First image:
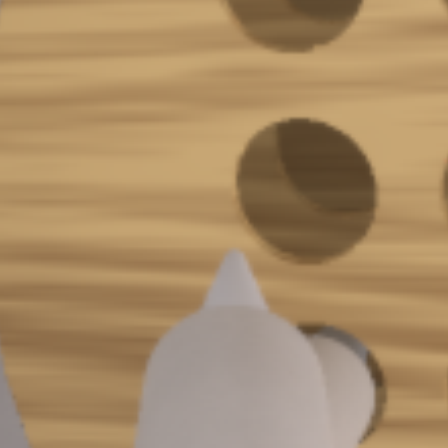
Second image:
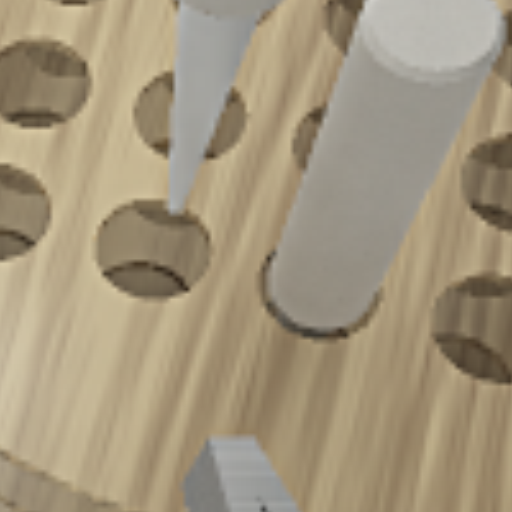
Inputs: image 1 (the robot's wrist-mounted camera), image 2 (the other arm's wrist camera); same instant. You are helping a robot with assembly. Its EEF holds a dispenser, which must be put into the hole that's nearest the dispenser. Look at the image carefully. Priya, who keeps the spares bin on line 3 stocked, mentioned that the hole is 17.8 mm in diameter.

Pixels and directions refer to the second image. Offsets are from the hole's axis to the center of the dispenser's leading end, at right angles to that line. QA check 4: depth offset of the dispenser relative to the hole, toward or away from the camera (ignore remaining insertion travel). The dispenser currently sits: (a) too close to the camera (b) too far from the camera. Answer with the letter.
a
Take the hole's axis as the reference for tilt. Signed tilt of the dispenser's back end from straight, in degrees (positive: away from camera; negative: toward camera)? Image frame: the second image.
+15°
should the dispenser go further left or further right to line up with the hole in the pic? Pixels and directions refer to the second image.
further left
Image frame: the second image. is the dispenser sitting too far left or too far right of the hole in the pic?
too far right
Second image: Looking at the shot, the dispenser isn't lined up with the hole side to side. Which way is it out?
Right
